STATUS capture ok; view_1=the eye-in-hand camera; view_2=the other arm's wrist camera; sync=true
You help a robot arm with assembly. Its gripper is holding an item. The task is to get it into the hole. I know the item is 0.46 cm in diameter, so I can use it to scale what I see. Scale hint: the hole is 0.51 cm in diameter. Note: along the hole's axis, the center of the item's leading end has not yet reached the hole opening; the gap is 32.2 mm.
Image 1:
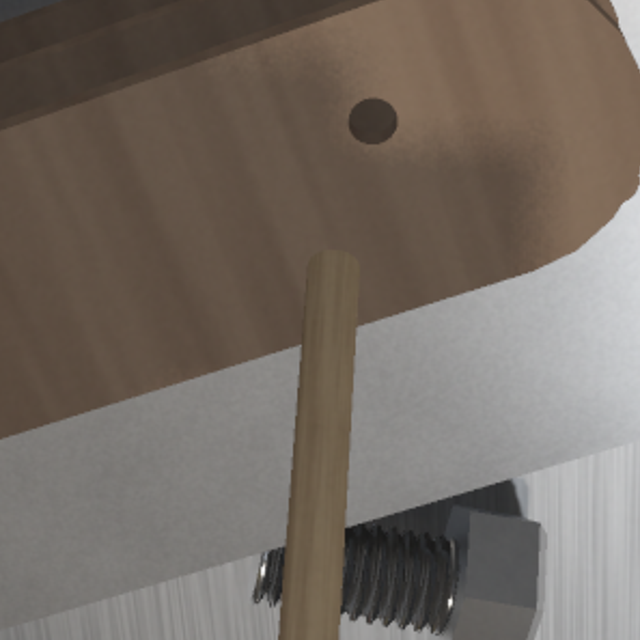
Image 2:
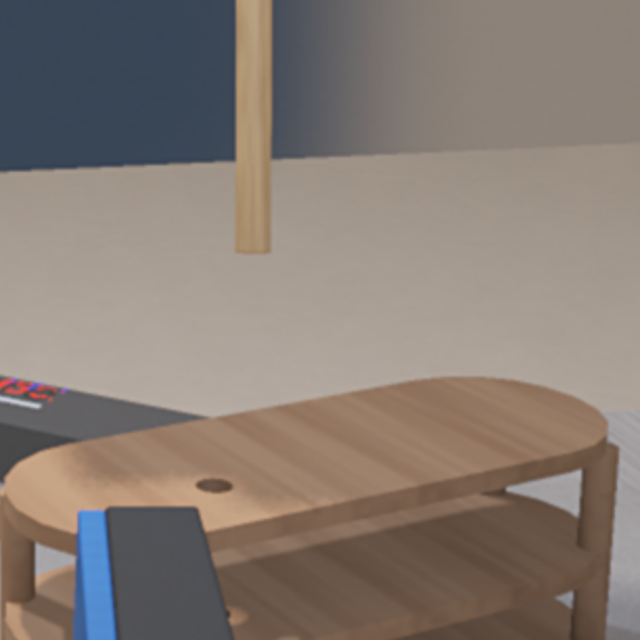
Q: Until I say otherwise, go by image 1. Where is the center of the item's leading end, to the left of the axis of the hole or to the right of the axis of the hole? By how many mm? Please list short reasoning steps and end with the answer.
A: Leading end at (333,267), hole at (372,121)
Gap along the axis ≈ 32.2 mm
Pushed straight in, it lands at (327,126)
Its miss has a component of 45.7 px to the left
Scale that way ≈ 9.81 px/mm
Offset = 45.7 / 9.81 = 4.7 mm
Final answer: 4.7 mm left
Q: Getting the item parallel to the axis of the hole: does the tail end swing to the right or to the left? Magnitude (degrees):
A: 5 deg right
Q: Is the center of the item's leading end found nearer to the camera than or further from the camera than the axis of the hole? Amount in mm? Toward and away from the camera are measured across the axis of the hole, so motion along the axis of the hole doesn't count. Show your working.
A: Image 1: leading end at (333,267), hole at (372,121)
Image 2: leading end at (253,252), hole at (214,485)
Let g be the gap along the axis, d the offset away from image 1's camera, and s the offset to the right in image 1
s ≈ -4.7 mm
In image 1 it looks 12.4 mm out along the axis: 0.38 g + 0.92 d + 0.03 s = 12.4
In image 2 it looks 30.3 mm out along the axis: 0.92 g + 0.37 d - 0.12 s = 30.3
Solving: g = 32.2 mm, d = 0.3 mm
Final answer: 0.3 mm further
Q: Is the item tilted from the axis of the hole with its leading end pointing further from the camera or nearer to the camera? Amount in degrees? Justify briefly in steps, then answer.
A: Leading end at (333,267)
30 mm back along its center line: (314,544)
If it were straight, that would be at (341,446)
The difference has a component of 110.1 px further from the camera
At about 10.89 px/mm, that's 110.1 / 10.89 = 10.1 mm
Its tail end leans asin(10.1 / 30) = 20° that way, so its leading end points nearer to the camera
Final answer: 20 deg nearer
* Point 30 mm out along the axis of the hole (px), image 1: (385,251)
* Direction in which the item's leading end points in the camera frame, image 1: [0.06, -0.77, 0.63]
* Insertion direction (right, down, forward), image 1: [0.00, -0.51, 0.86]
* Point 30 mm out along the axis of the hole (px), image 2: (218,271)
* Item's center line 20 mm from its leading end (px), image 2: (253,101)
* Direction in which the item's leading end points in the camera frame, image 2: [-0.02, 0.99, -0.13]
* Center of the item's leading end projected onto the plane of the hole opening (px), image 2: (247,482)
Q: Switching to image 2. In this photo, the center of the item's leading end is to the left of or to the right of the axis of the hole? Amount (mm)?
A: 4.4 mm right
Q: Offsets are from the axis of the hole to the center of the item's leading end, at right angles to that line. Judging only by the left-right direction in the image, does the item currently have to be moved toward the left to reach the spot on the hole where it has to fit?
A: Yes
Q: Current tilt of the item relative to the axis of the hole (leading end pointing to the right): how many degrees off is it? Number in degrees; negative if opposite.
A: 1
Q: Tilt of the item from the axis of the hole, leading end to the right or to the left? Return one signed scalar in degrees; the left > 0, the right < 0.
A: -1
